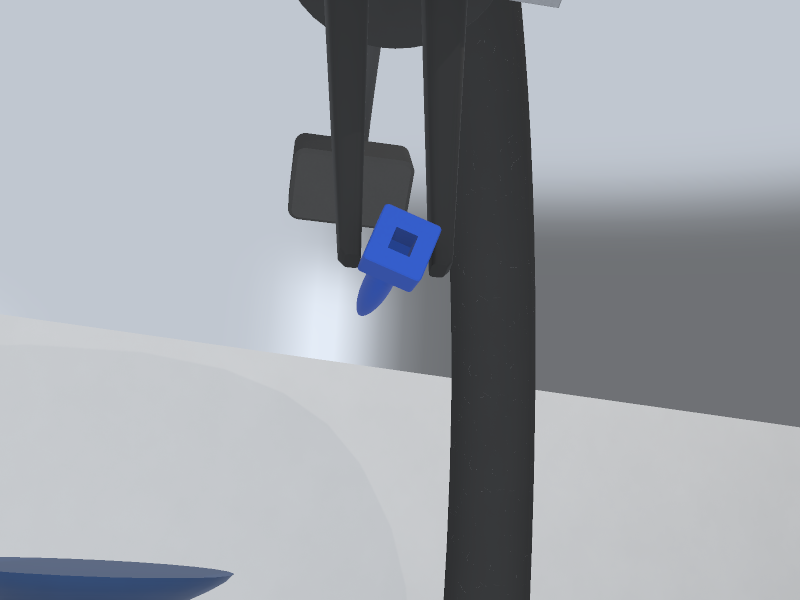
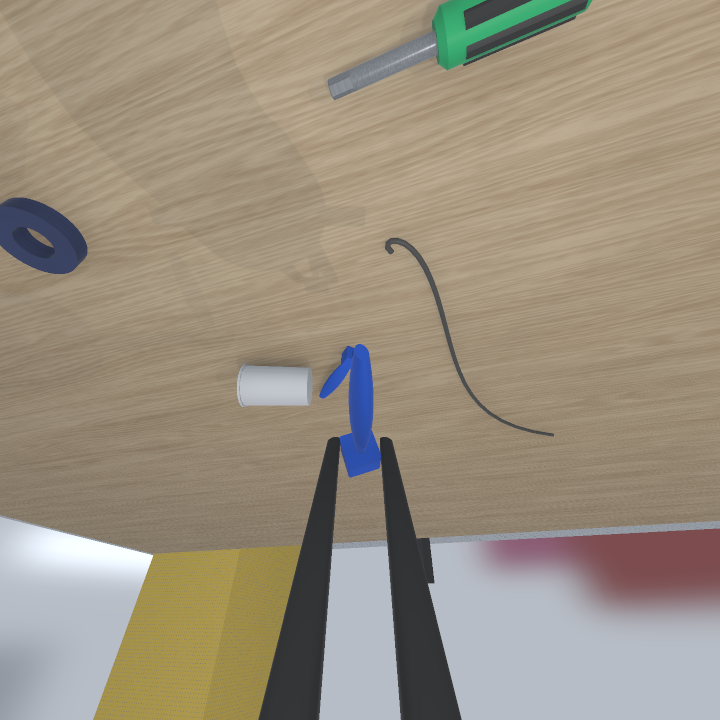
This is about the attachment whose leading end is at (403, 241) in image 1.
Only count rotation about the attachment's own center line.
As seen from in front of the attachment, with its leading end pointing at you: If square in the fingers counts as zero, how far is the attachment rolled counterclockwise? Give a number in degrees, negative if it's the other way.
-18

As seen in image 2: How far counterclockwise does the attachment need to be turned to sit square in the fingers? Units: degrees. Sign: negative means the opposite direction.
-18

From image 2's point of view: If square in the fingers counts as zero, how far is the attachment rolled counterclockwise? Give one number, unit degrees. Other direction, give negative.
18

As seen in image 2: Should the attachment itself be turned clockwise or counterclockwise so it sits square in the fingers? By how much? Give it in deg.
clockwise, 18 degrees
